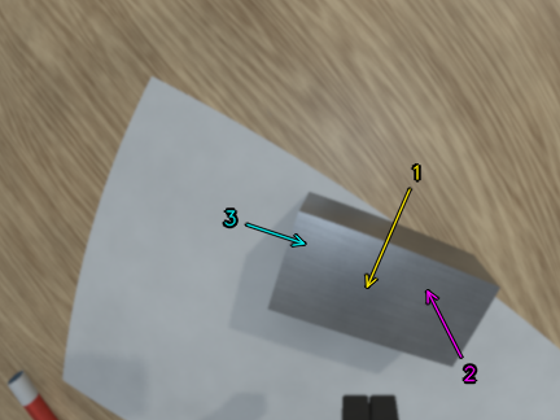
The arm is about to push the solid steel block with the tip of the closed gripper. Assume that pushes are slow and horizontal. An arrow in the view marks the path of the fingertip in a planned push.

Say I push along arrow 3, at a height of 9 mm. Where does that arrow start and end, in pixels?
From (246, 224) to (303, 243)

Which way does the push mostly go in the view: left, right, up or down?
right

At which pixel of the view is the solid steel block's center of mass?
(382, 278)

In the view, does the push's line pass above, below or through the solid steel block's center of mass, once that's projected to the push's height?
Through it

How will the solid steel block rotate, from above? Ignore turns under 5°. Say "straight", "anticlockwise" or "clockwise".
straight
